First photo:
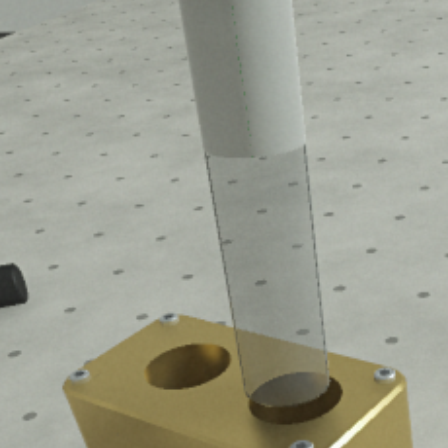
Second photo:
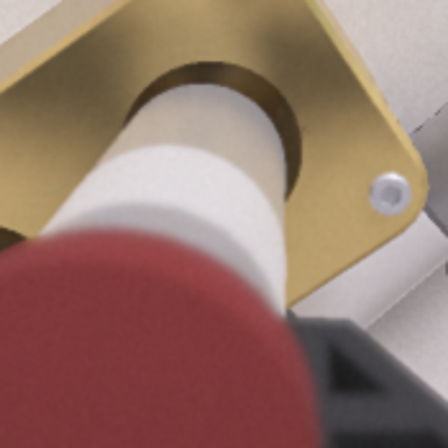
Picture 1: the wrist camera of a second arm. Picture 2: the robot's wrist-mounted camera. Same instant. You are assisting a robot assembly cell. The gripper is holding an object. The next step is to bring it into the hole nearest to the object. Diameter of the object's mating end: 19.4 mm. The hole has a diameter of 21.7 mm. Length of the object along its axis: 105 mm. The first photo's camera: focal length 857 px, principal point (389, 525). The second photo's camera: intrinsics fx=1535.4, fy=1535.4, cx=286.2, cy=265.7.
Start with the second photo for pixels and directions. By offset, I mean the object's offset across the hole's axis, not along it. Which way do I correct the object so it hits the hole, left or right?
right
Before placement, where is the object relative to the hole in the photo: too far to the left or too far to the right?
It's too far to the left.
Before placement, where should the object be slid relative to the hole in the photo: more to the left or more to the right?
It should be slid more to the right.
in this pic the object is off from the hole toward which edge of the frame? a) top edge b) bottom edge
b
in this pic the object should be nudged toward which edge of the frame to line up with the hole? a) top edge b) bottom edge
a
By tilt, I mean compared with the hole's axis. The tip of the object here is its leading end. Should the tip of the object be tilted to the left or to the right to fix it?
The tip should be tilted to the left.
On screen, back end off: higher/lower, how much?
Higher, 4°
